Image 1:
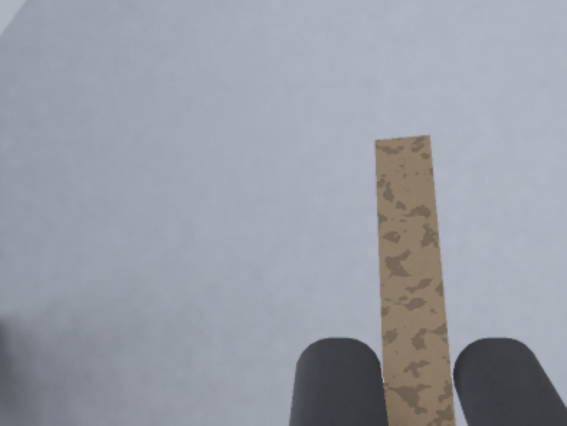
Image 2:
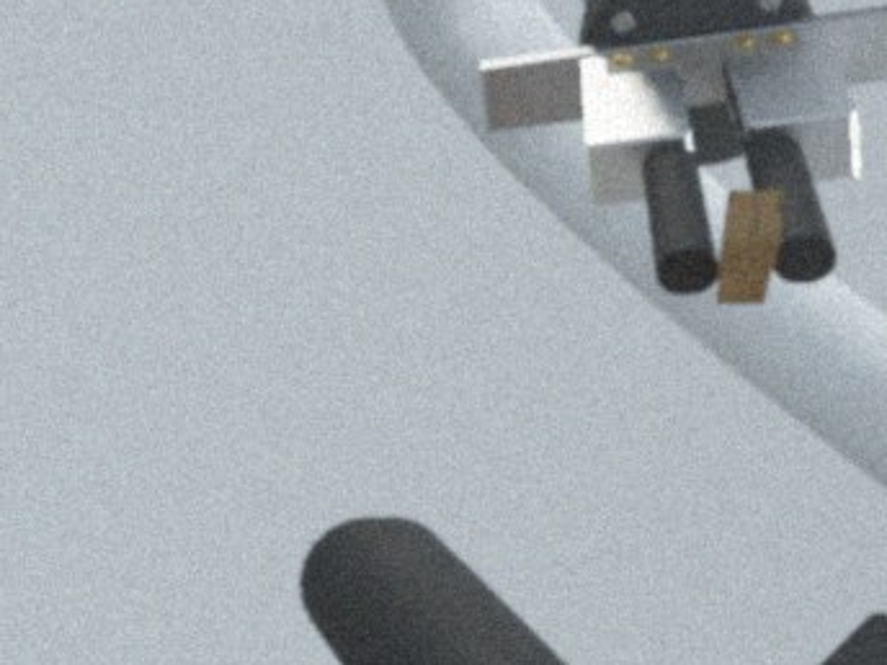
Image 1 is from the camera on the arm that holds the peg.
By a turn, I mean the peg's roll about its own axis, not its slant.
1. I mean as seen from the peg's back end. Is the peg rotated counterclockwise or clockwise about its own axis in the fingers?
counterclockwise
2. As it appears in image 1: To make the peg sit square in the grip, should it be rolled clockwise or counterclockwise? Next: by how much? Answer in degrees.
7.1° clockwise
